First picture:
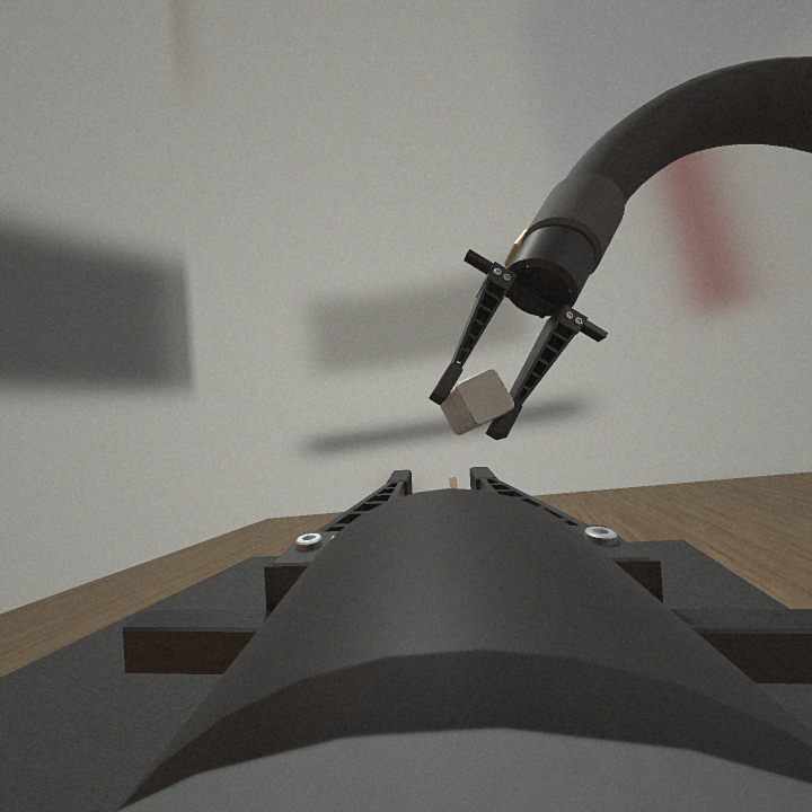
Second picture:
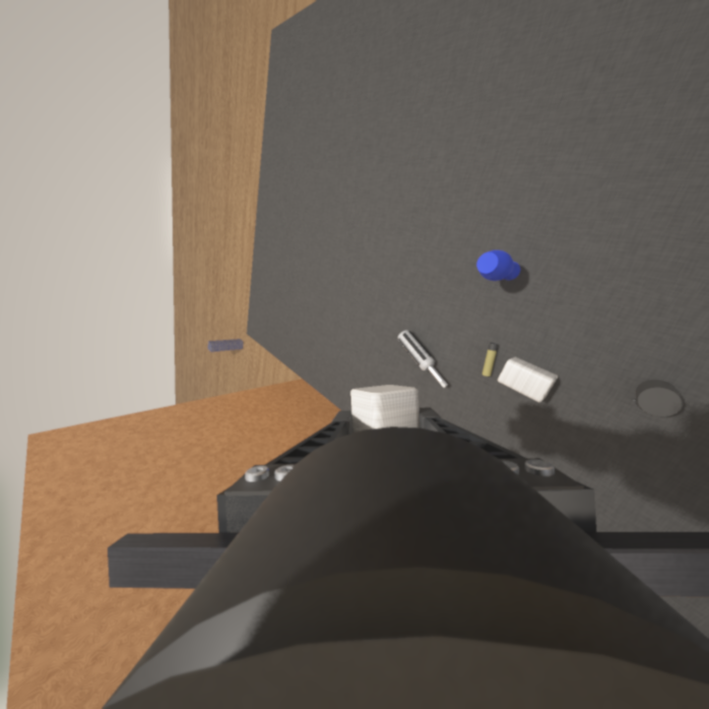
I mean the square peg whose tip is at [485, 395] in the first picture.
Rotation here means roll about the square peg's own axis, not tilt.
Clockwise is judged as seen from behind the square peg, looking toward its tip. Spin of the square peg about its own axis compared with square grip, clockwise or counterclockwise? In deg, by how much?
31.7 degrees counterclockwise

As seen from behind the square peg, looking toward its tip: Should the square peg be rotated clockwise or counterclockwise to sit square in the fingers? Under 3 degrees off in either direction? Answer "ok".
Clockwise

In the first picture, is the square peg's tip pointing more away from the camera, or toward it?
Toward

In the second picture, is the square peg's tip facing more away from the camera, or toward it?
Away
